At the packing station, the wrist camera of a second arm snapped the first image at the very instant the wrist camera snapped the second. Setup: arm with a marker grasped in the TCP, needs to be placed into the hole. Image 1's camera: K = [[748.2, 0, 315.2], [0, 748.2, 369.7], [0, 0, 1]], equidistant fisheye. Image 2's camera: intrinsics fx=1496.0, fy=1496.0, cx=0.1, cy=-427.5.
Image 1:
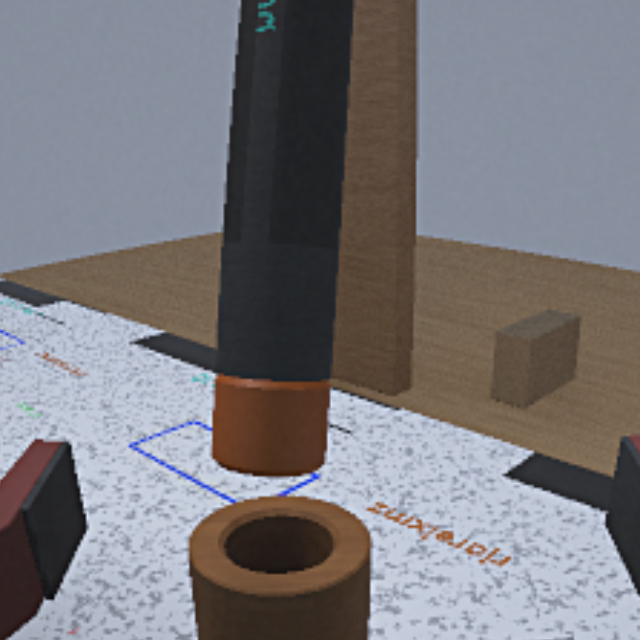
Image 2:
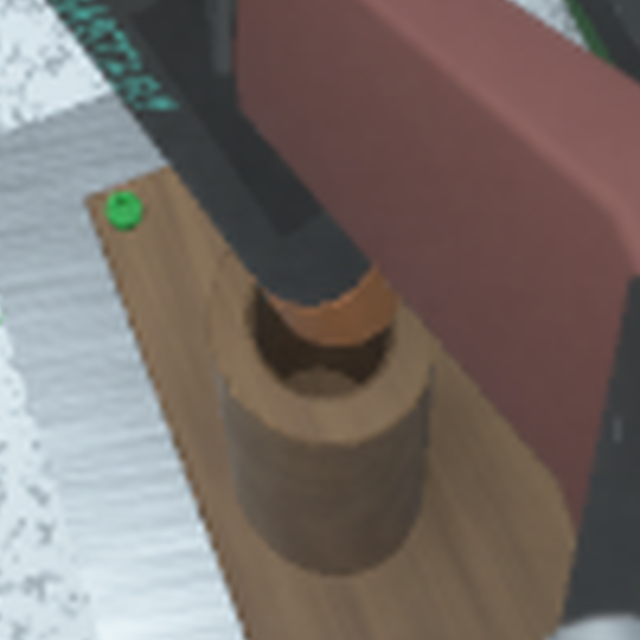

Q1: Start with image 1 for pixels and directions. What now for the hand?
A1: Swing the marker's rear end 5° to the left and 14° toward the viewer, pivoting on its leading end. Move the marker 1.2 mm to the right and 2.1 mm away from the viewer. Then slide it straight in.
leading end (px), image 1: (268, 464)
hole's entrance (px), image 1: (279, 538)
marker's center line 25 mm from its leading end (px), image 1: (278, 283)
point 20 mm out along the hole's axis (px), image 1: (275, 416)
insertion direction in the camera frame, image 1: [0.01, 0.94, 0.34]
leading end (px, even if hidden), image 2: (338, 277)
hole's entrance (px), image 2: (319, 320)
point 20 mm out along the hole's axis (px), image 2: (316, 250)
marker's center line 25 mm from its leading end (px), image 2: (276, 183)
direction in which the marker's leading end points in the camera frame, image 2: [0.40, 0.69, 0.61]
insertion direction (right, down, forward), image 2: [0.16, 0.73, 0.66]
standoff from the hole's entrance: 13.5 mm
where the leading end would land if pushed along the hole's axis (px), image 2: (339, 323)
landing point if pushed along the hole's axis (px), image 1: (271, 546)
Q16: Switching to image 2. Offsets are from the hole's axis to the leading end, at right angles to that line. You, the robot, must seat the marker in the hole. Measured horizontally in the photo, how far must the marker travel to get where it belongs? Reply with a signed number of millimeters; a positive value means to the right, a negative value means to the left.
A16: -2.4 mm
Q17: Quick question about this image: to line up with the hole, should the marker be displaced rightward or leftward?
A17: It should be displaced leftward.
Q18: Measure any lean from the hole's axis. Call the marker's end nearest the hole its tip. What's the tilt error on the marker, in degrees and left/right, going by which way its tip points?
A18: 14° right
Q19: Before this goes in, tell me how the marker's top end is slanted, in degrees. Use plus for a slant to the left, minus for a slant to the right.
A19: +14°
